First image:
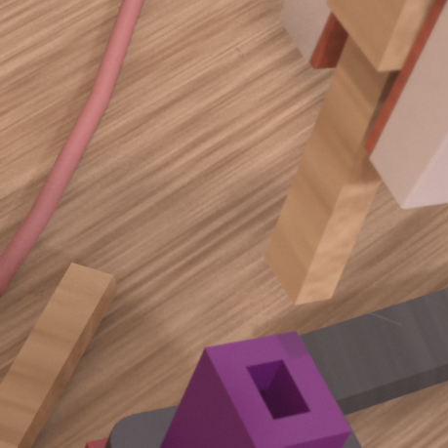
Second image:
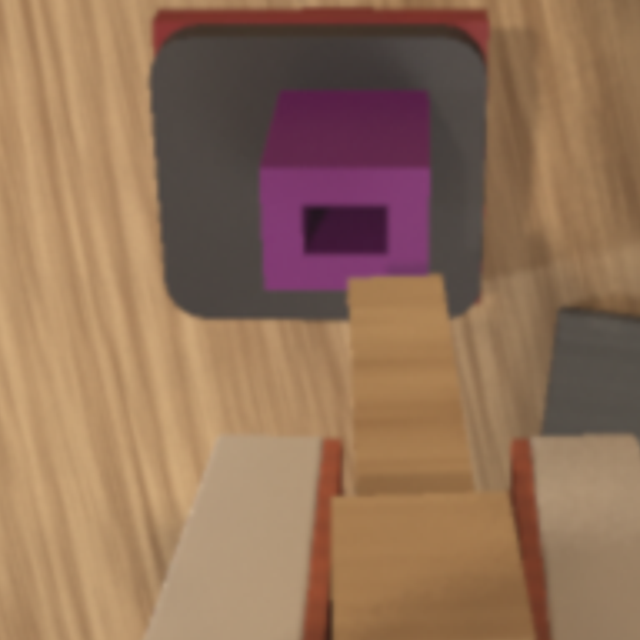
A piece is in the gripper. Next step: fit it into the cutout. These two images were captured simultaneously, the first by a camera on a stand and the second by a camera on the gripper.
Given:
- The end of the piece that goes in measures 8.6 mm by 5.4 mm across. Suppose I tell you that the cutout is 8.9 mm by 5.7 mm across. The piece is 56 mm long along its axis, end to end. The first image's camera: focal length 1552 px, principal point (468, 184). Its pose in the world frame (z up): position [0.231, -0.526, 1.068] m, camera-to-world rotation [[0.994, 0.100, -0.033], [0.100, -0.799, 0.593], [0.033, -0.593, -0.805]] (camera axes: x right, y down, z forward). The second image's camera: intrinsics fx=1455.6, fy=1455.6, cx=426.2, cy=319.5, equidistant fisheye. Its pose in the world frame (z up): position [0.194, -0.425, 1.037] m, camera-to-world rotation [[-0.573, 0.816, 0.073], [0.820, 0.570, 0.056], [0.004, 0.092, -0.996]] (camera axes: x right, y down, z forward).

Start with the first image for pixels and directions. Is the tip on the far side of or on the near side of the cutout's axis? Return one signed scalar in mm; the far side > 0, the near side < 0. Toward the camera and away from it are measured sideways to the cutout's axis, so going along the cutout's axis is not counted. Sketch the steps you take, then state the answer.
The first image: tip at (297, 277), cutout at (278, 389)
The second image: tip at (395, 302), cutout at (345, 230)
Let g be the gap along the axis, d the offset away from the first image's camera, and s the offset to the right in the first image
s ≈ -4.2 mm
In the first image it looks 13.6 mm out along the axis: 0.68 g + 0.74 d + 0.01 s = 13.6
In the second image it looks 5.4 mm across the axis (right is positive): 0.78 d - 0.63 s = 5.4
Solving: g = 16.2 mm, d = 3.5 mm
=> +3.5

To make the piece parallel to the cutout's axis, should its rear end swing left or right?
Right

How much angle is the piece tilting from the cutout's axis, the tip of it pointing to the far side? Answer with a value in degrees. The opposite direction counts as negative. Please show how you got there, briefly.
Tip at (297, 277)
30 mm back along its center line: (370, 96)
If it were straight, that would be at (380, 107)
The difference has a component of 5.6 px to the far side
At about 5.15 px/mm, that's 5.6 / 5.15 = 1.1 mm
Its rear end leans asin(1.1 / 30) = 2° that way, so its tip points to the near side
=> -2

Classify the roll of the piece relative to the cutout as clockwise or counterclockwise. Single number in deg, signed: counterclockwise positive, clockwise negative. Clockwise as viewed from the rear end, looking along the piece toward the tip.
+1

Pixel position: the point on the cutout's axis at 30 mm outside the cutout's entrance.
(355, 236)

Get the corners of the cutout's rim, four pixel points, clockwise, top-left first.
(245, 366), (282, 359), (311, 411), (273, 420)

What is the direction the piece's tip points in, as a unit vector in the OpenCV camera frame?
[-0.35, 0.73, 0.58]

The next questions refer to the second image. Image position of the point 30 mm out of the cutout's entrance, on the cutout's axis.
(327, 383)

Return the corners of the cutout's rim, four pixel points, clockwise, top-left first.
(301, 205), (388, 205), (388, 255), (303, 254)

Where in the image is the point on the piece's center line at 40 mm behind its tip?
(420, 570)

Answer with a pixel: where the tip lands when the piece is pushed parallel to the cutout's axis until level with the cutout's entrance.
(398, 227)

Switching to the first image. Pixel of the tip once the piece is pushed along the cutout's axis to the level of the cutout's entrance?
(258, 357)
